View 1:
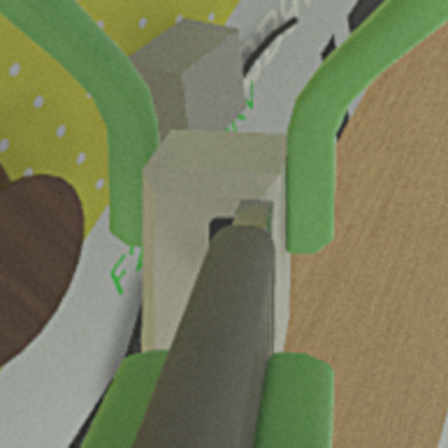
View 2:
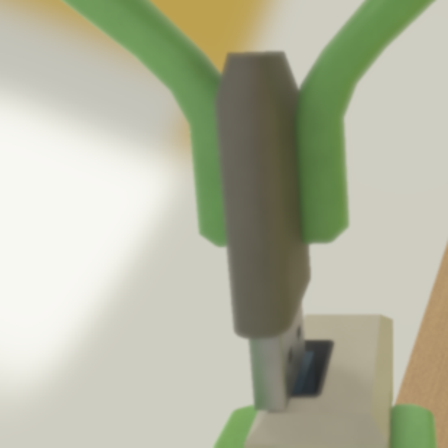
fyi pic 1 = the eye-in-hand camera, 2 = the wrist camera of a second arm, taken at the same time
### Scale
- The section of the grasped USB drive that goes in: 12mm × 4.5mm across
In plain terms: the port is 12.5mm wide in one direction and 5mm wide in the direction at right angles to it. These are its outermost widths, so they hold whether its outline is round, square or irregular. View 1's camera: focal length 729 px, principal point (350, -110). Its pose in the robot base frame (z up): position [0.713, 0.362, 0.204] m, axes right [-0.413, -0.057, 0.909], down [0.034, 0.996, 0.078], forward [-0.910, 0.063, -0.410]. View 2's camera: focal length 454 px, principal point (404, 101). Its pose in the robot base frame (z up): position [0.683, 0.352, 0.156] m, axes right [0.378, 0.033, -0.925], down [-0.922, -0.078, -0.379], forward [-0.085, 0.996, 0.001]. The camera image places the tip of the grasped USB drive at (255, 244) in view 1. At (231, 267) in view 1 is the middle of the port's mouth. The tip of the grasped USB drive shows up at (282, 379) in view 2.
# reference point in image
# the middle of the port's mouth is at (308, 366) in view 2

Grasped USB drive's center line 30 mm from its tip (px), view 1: (212, 412)
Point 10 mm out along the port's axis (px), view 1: (214, 316)
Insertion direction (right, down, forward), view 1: [0.04, -0.06, 1.00]
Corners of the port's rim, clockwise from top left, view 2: (301, 342), (331, 342), (317, 395), (282, 395)
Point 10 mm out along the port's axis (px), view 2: (307, 304)
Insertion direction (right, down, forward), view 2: [0.00, 1.00, 0.08]
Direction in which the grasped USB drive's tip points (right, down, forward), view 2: [0.04, 0.99, 0.12]
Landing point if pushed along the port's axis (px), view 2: (282, 382)
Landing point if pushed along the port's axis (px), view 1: (256, 242)

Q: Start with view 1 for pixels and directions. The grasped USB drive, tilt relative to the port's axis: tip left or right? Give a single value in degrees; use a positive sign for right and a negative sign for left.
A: -1

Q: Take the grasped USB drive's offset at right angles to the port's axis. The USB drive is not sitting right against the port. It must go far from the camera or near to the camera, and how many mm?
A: Far from the camera, by 4 mm.

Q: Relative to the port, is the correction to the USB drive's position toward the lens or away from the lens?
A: Away from the lens

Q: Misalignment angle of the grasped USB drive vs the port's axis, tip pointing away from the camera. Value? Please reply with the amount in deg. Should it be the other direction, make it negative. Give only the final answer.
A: +3

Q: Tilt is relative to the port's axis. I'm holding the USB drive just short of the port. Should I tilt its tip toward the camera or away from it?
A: Toward the camera.

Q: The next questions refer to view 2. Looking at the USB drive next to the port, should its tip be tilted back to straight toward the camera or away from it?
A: Its tip should be tilted back toward the camera.

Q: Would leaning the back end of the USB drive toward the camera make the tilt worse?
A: Yes
